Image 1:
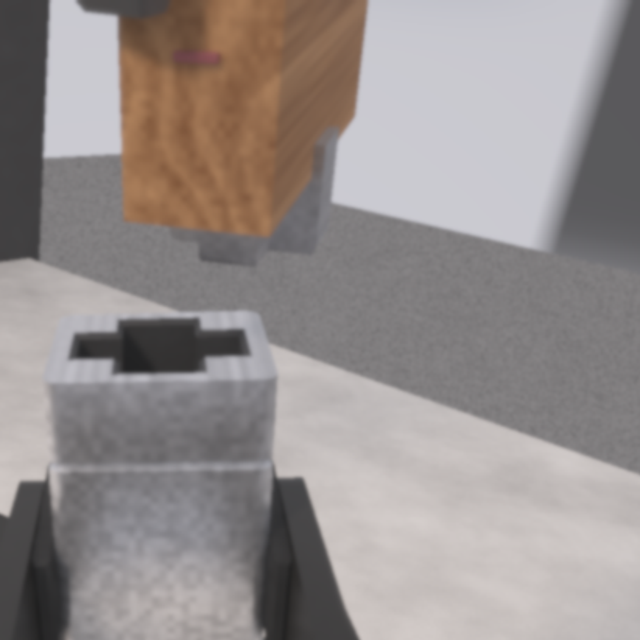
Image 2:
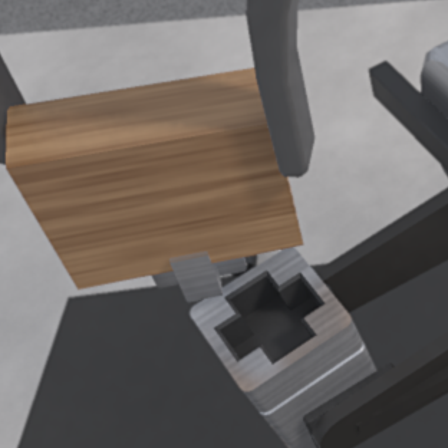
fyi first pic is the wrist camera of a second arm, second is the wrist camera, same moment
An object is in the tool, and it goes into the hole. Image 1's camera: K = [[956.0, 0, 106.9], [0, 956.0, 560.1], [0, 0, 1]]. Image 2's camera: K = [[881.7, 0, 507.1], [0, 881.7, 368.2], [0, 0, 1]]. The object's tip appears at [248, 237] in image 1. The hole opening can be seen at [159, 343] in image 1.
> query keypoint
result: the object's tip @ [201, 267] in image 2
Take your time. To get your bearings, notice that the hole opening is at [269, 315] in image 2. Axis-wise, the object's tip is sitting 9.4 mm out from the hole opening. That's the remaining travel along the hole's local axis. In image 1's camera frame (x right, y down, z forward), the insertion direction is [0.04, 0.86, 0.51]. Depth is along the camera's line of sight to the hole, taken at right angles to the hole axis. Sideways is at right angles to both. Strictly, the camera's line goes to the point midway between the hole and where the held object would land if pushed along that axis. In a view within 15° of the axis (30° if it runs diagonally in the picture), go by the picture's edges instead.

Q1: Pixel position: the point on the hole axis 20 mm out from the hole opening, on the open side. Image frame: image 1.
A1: [157, 133]
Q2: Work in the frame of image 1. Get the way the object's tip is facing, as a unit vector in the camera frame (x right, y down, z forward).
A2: [0.04, 0.77, 0.64]
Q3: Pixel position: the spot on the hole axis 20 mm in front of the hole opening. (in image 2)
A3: [226, 248]
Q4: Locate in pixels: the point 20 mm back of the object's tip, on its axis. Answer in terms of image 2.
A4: [167, 181]
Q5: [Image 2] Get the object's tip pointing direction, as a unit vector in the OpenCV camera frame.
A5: [-0.02, 0.56, 0.83]
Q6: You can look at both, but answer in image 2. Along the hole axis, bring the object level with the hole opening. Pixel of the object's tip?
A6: [222, 297]
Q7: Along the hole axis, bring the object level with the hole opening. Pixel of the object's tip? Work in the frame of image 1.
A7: [245, 328]
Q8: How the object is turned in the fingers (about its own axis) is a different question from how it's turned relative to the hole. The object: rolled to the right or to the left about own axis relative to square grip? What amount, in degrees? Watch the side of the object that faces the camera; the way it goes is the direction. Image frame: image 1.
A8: right, 17.9 deg
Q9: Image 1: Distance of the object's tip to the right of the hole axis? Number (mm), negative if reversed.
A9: 9
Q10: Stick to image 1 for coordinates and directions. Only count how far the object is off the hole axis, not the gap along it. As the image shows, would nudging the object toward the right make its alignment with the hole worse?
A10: Yes
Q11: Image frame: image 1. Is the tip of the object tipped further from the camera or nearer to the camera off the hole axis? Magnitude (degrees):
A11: further, 9.2 deg
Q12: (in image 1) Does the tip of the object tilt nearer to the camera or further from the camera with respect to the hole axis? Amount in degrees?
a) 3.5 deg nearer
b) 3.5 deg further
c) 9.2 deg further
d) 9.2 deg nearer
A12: c
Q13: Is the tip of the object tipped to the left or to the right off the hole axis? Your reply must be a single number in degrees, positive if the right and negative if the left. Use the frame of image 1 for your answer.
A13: -0.4
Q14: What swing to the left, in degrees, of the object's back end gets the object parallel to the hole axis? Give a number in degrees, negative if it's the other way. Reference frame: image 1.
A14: 0.4
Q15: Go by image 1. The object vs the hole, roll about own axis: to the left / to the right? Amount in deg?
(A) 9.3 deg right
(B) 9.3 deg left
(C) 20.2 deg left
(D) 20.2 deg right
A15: C
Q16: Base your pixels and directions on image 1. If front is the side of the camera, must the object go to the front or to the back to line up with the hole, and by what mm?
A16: To the front, 5 mm.
